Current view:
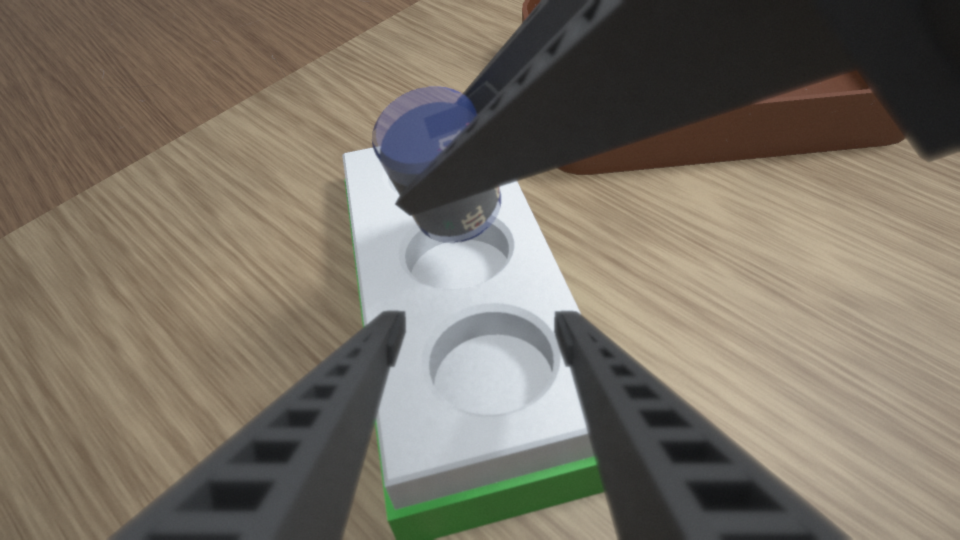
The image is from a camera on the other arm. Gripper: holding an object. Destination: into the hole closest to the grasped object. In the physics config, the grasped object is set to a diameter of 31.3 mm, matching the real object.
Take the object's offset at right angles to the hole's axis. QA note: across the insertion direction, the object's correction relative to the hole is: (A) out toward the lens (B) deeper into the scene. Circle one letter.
A
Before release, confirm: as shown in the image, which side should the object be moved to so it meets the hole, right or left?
Left
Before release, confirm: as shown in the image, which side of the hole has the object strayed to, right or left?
Right
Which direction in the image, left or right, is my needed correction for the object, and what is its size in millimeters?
Left, 2.7 mm
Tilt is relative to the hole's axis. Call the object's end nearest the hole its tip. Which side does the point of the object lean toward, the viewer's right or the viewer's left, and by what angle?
The viewer's right, 10°
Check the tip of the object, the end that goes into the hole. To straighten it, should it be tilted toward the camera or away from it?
Toward the camera
